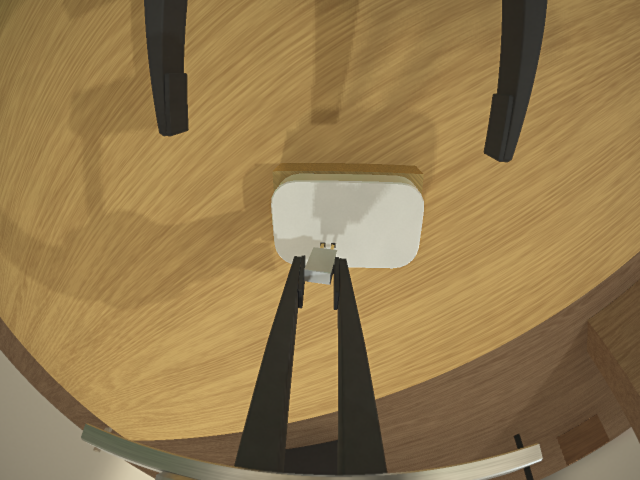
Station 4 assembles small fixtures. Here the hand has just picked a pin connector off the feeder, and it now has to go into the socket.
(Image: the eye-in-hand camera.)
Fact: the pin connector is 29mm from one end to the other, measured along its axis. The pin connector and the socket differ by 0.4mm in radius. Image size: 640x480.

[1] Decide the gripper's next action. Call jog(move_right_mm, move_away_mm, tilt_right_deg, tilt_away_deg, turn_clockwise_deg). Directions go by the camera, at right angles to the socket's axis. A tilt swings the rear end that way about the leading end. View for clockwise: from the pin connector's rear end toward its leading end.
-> jog(0.0, 0.1, 5, 0, -3)
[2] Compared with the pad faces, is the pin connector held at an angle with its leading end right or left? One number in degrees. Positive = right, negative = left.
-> 9
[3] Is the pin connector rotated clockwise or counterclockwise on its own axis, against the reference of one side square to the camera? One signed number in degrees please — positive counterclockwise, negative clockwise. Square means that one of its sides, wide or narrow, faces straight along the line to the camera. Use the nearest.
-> 13
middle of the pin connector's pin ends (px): (328, 245)
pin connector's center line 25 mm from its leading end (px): (318, 272)
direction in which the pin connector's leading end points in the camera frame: [0.17, -0.43, 0.89]
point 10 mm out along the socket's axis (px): (326, 255)
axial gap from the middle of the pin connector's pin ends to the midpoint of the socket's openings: 0 mm
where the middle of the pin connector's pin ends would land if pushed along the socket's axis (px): (328, 245)
